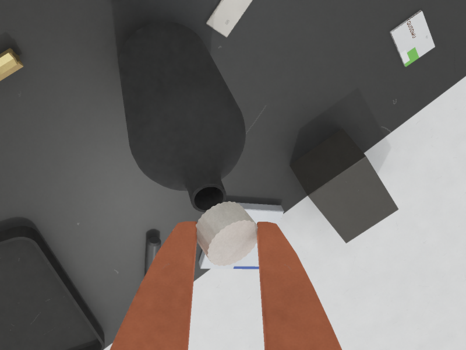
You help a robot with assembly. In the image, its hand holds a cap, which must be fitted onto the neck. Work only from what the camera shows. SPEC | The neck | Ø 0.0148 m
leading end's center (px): (220, 224)
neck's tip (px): (208, 198)
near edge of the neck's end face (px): (204, 185)
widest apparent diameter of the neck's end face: 36 px
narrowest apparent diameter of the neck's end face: 27 px
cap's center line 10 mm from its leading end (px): (232, 241)
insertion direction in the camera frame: [-0.24, -0.58, 0.78]
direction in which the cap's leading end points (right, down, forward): [-0.47, -0.55, 0.69]
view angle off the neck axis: 41 deg
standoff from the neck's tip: 15.4 mm
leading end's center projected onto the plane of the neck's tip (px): (211, 199)

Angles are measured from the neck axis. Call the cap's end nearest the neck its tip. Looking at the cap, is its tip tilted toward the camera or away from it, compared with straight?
toward

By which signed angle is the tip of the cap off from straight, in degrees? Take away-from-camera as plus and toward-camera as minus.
-5°

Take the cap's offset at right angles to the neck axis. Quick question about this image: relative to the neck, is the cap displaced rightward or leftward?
It's displaced rightward.

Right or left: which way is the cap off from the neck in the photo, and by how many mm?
Right, 0.9 mm

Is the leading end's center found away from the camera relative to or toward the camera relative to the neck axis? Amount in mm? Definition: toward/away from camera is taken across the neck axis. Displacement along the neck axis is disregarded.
away, 0.8 mm

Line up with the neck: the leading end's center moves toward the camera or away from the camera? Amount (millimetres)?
toward, 0.8 mm
